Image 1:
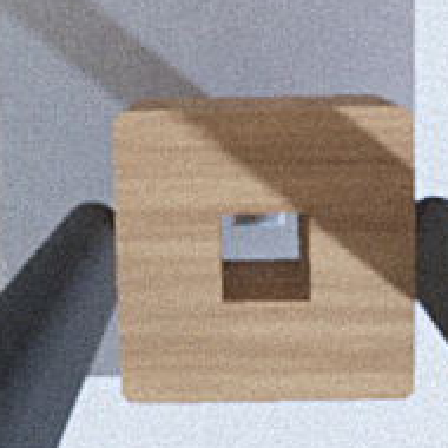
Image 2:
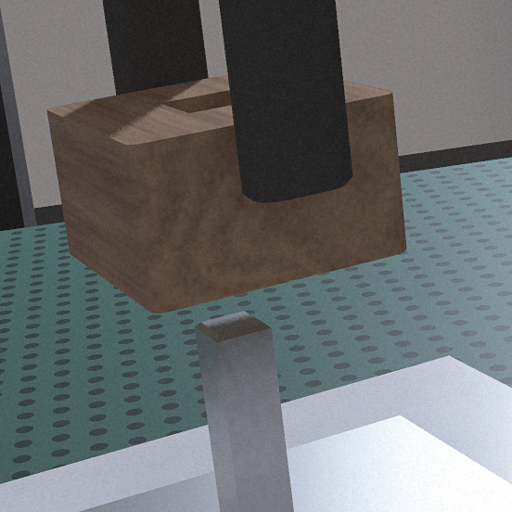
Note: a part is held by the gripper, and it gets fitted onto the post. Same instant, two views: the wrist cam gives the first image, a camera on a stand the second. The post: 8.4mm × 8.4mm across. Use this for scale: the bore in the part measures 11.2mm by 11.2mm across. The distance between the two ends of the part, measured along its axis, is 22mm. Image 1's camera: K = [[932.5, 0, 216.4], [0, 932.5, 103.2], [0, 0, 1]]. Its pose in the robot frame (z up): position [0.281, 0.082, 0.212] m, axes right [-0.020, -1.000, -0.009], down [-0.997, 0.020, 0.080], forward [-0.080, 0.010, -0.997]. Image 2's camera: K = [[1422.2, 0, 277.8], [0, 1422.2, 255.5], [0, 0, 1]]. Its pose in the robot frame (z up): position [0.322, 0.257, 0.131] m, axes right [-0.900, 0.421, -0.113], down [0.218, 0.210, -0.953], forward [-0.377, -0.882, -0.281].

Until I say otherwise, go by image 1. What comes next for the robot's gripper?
Move the part 0.001 m up in the image. Then push it straight on.
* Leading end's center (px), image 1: [259, 221]
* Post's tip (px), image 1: [257, 200]
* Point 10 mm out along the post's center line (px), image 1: [259, 213]
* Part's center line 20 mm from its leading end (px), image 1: [264, 254]
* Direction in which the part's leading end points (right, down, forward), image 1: [0.01, -0.08, 1.00]
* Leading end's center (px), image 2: [231, 252]
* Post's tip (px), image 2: [231, 322]
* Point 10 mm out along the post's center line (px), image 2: [223, 255]
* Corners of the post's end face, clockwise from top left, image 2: [200, 322], [244, 310], [263, 322], [219, 334]
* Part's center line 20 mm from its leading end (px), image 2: [213, 113]
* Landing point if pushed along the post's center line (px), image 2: [240, 320]
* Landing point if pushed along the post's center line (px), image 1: [257, 208]
